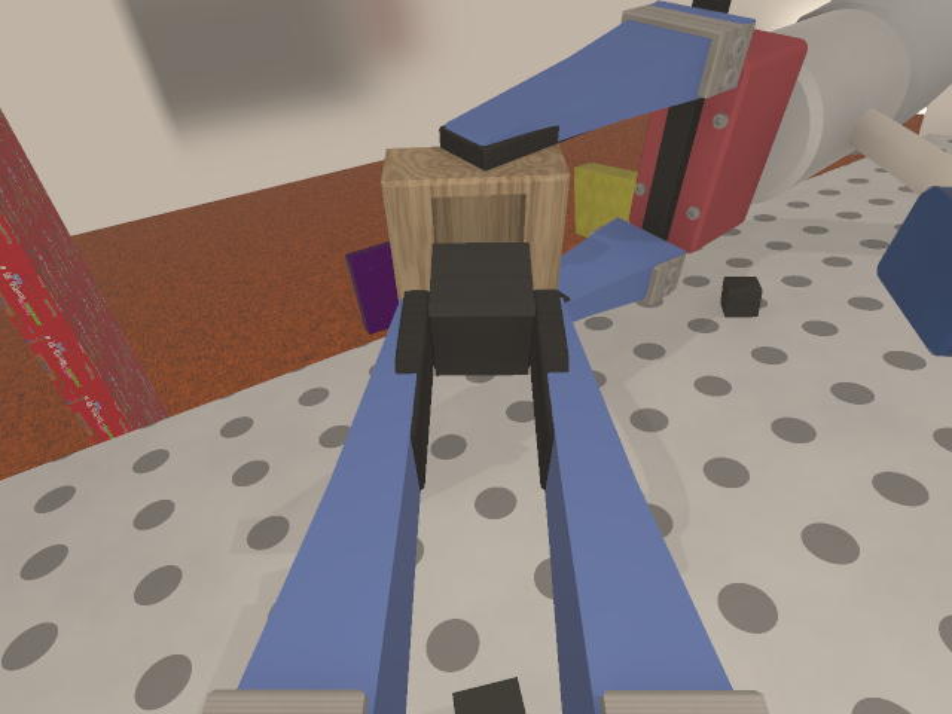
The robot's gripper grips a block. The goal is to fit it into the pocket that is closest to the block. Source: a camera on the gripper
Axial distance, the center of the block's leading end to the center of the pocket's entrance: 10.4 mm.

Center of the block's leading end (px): (480, 276)
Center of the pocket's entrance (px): (479, 237)
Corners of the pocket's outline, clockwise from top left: (430, 197), (526, 193), (522, 272), (437, 276)
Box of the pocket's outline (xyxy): [430, 193, 526, 276]
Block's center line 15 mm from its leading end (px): (481, 322)
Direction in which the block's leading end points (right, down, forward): [-0.01, -0.80, 0.60]
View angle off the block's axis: 45°
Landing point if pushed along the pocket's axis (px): (478, 252)
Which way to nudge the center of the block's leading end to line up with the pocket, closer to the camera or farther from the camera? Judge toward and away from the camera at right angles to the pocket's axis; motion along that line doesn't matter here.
Closer
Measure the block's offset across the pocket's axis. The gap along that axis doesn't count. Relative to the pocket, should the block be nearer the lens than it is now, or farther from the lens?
Nearer
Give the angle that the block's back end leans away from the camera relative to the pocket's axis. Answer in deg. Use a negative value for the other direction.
9
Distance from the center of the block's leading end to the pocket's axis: 5 mm
